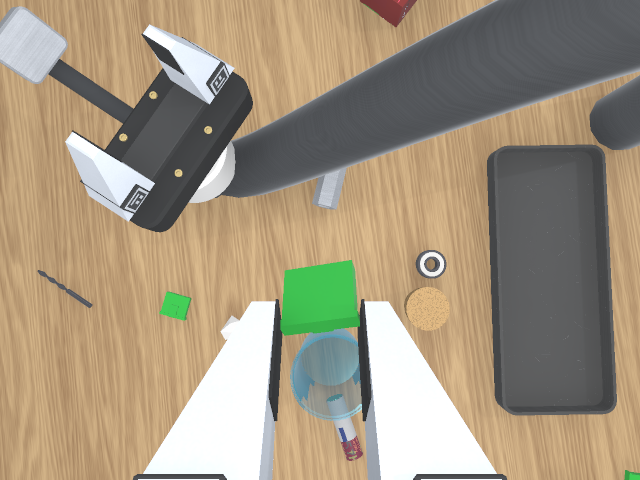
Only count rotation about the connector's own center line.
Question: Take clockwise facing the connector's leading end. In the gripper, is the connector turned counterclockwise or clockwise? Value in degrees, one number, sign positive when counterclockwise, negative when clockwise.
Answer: -15
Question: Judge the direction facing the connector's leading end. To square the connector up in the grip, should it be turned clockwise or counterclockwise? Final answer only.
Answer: counterclockwise
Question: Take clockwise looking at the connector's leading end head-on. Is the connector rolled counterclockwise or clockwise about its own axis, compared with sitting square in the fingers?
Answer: clockwise
